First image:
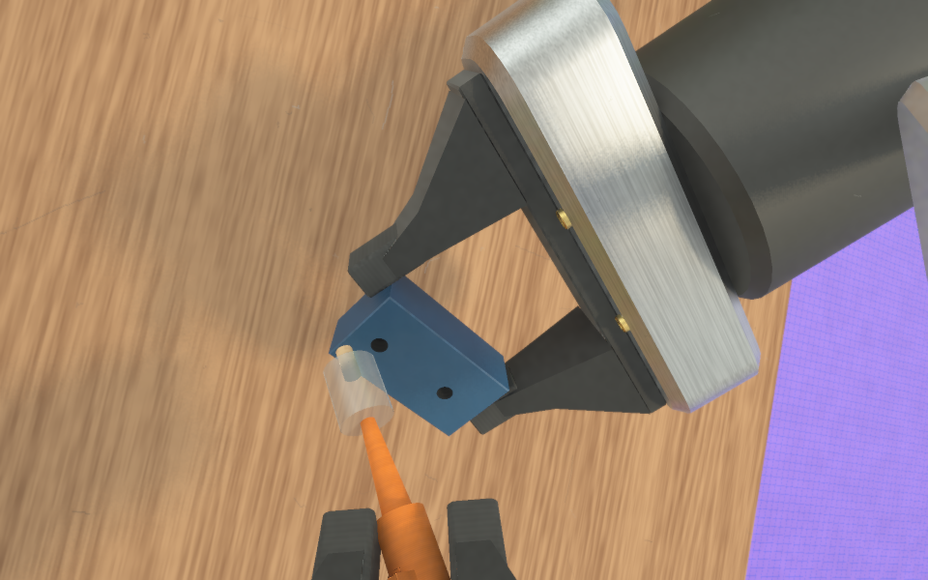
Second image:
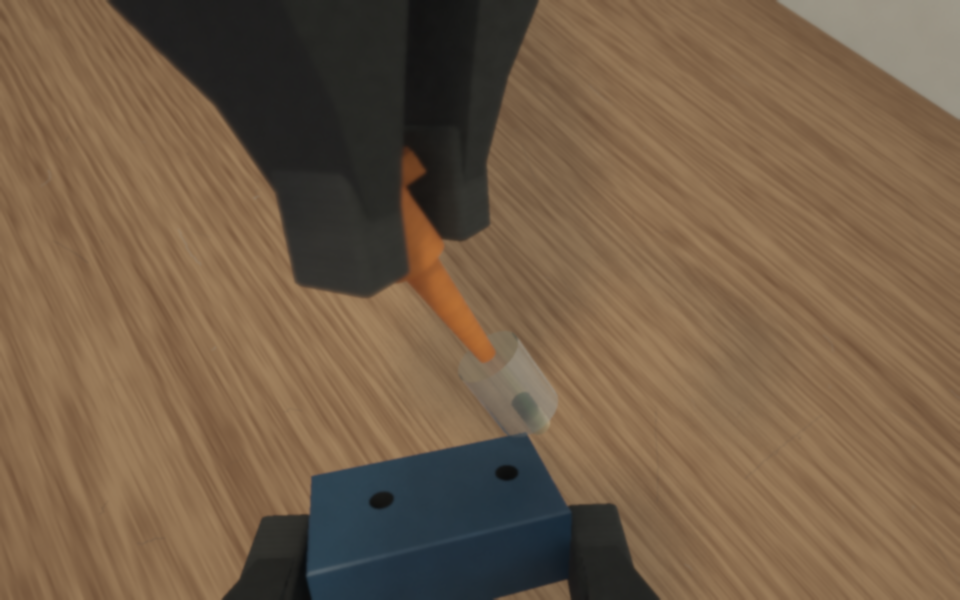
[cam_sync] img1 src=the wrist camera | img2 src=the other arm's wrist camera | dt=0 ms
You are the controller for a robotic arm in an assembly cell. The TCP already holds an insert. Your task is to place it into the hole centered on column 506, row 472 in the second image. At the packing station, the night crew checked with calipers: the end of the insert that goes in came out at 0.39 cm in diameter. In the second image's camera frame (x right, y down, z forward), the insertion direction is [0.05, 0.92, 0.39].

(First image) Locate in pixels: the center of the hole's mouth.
[379, 345]
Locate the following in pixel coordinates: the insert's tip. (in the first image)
[343, 350]
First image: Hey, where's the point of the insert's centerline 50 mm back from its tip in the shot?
[413, 559]
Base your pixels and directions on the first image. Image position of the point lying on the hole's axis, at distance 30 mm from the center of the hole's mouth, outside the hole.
[366, 430]
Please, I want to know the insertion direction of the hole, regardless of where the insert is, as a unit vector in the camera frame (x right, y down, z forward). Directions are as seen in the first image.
[-0.05, -0.51, 0.86]
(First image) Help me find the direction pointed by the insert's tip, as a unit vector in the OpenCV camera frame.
[-0.39, -0.73, 0.56]
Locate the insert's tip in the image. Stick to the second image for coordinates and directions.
[541, 426]
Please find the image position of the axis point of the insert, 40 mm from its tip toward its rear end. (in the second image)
[421, 268]
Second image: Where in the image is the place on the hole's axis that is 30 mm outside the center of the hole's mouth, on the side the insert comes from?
[500, 328]
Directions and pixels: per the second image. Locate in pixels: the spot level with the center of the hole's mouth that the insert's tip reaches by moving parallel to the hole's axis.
[541, 454]
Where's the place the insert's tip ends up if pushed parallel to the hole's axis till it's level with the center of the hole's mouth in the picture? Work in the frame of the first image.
[347, 334]
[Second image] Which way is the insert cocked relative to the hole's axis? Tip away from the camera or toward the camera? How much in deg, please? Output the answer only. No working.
Away, 10 degrees
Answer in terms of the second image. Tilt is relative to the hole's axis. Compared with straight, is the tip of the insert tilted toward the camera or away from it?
The tip is tilted 10° away from the camera.
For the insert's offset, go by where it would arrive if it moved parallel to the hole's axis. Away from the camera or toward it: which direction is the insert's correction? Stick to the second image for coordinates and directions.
Toward the camera.
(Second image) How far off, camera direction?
5.2 mm too far from the camera.
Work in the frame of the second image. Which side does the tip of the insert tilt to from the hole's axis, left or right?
Right
